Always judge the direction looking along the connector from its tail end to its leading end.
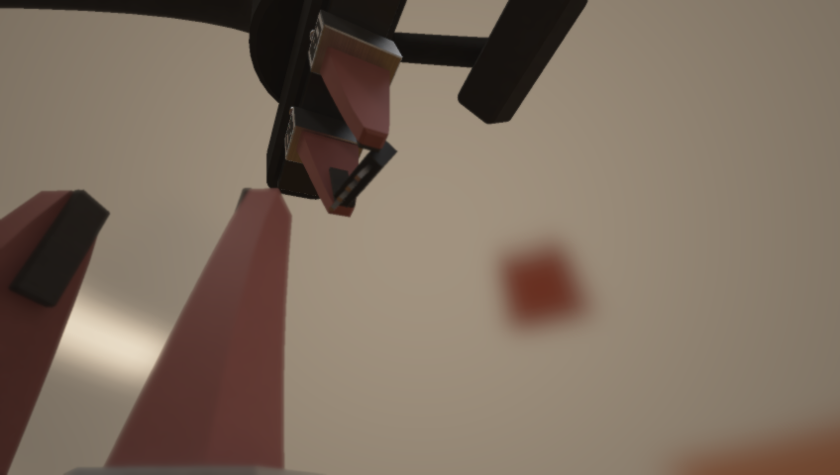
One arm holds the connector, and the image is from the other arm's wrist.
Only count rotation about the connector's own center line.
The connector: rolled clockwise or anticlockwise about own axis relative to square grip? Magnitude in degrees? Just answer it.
14° anticlockwise

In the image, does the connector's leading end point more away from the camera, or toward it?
toward

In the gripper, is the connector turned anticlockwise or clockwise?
anticlockwise
